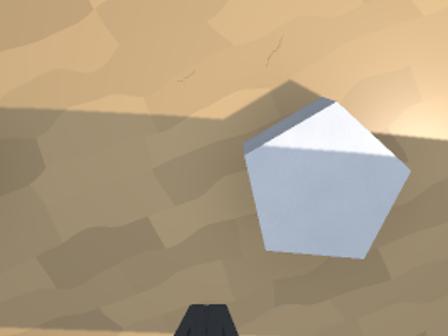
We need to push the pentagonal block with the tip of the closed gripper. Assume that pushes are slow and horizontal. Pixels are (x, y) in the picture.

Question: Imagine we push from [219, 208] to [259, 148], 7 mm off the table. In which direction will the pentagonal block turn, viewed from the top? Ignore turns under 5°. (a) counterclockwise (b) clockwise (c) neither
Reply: b

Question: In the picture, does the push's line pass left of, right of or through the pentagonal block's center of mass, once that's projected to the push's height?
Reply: Left of it

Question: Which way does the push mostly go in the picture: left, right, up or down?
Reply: up
